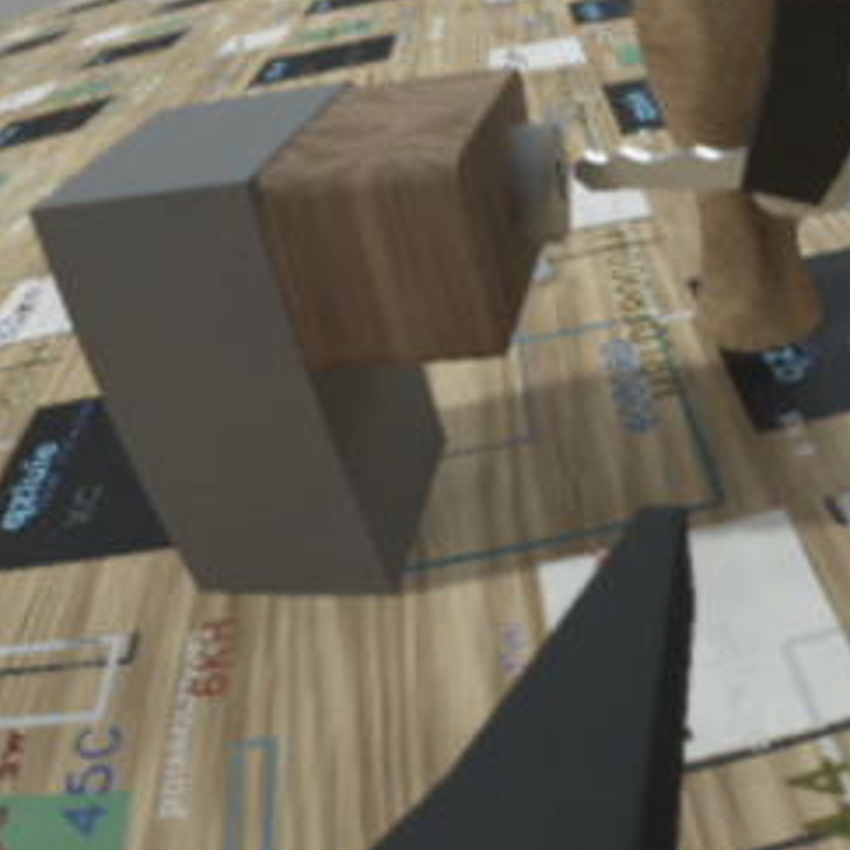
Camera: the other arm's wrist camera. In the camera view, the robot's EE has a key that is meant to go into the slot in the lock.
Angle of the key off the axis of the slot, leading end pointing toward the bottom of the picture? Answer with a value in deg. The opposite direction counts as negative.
-3.9
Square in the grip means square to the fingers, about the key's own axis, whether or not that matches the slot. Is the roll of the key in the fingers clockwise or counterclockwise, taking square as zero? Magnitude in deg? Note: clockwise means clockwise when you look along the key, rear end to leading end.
Unclear from this view: somewhere between 31.0° clockwise and 6.0° counterclockwise. A closer look or another angle would help.
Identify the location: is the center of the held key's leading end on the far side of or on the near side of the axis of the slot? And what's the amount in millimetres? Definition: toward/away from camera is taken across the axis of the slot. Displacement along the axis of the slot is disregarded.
Can't tell exactly from this view: probably between 10.0 mm to the near side and 4.0 mm to the far side. I'd look again from closer, or from another side.
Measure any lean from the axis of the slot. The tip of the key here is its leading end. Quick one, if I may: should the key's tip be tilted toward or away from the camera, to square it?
Toward
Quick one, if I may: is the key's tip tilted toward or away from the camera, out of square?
Away
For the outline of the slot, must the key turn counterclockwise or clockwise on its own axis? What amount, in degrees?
Can't tell exactly from this view: somewhere between 18.0° clockwise and 19.0° counterclockwise. A closer look or another angle would help.
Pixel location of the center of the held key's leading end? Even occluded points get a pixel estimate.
(573, 169)
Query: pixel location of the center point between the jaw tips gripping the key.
(781, 174)
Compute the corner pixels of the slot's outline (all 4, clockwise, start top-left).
(558, 158), (565, 200), (563, 207), (555, 163)
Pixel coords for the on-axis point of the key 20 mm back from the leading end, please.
(677, 167)
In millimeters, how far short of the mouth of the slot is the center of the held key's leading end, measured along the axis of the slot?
2.9 mm
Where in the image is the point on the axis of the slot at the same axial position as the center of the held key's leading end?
(575, 181)
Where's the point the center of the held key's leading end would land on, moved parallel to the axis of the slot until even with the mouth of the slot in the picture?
(558, 171)
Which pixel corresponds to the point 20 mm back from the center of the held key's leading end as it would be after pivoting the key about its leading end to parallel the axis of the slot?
(678, 159)
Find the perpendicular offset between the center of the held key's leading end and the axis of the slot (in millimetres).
2.4 mm
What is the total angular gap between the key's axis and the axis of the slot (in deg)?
8.6°
